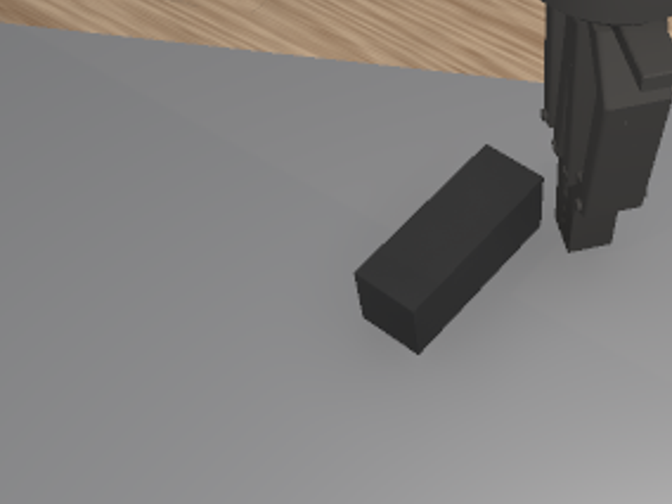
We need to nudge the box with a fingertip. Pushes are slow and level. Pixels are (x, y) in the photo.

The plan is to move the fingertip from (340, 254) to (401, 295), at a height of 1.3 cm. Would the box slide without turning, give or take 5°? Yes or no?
No
